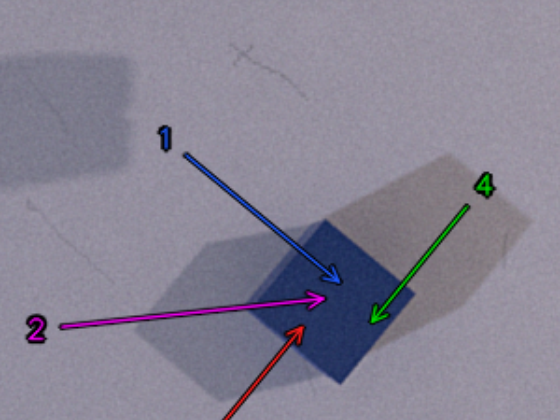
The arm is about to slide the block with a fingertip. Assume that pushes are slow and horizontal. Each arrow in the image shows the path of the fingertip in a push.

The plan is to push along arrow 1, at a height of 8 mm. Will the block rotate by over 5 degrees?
Yes.

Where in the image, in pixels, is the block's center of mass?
[325, 300]

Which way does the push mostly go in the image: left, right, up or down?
right

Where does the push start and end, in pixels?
From [185, 155] to [338, 281]
